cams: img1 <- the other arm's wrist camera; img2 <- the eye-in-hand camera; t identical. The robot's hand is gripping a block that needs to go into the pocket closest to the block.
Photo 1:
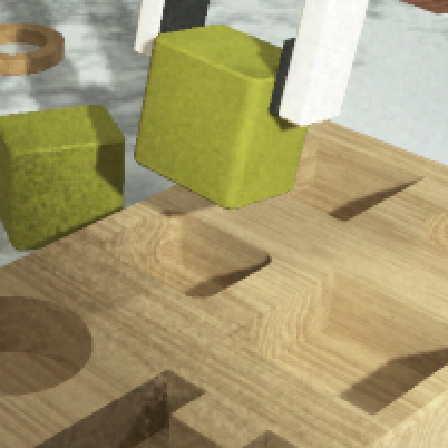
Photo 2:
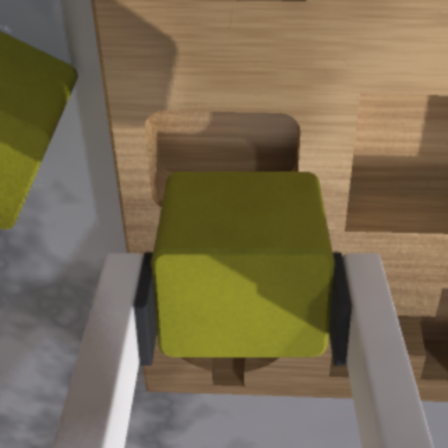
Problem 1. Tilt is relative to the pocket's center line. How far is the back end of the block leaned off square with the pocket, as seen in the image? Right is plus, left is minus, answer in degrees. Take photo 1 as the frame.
7°
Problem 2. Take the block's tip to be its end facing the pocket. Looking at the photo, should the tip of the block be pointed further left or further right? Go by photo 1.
It should be pointed further right.
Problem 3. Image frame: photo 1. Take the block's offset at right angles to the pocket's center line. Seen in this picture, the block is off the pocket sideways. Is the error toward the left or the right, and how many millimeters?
Toward the right, 5.4 mm
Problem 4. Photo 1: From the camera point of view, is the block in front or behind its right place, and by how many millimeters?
In front, 2.9 mm
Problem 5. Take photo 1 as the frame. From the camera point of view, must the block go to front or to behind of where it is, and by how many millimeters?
To behind, 2.9 mm
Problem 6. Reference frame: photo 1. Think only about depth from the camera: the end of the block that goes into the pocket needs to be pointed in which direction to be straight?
Away from the camera
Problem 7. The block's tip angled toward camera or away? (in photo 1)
toward
